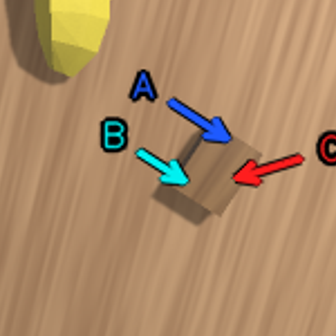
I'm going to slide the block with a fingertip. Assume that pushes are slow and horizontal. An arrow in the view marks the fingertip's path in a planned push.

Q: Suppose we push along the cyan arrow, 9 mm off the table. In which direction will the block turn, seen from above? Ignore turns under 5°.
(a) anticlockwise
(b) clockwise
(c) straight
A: a
